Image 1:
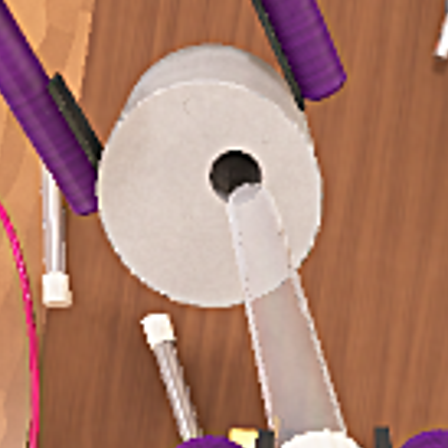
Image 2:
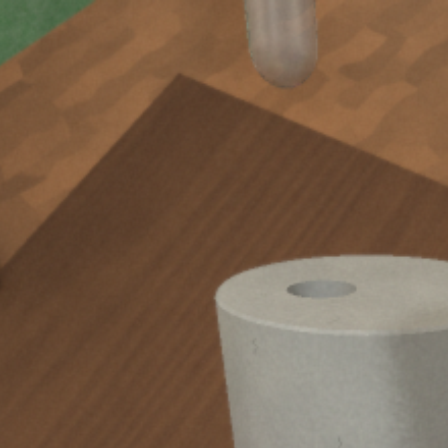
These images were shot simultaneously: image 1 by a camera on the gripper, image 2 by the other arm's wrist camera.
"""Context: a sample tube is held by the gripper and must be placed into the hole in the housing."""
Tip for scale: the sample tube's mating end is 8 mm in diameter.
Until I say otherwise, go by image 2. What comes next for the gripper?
Tilt the sample tube's back end 2° right and 5° toward the camera, pivoting on its leading end. Move the sample tube 3.2 mm right. Then push it straight in.
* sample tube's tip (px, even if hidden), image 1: (249, 201)
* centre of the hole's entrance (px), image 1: (236, 177)
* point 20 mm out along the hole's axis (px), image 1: (235, 208)
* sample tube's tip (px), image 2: (287, 87)
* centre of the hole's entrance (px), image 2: (321, 288)
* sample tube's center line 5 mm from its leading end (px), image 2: (282, 36)
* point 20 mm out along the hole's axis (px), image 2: (315, 123)
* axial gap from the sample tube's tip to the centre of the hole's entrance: 23.7 mm
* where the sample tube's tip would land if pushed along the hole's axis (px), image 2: (298, 290)
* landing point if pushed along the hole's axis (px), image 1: (248, 165)
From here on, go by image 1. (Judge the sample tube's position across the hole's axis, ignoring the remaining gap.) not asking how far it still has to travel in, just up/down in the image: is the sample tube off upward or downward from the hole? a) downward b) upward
b
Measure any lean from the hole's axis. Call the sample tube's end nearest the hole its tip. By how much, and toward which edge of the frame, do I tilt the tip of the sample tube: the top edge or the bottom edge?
4° toward the bottom edge
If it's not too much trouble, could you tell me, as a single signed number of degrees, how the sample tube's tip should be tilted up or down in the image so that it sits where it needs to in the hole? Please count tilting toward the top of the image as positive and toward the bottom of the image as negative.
-4°
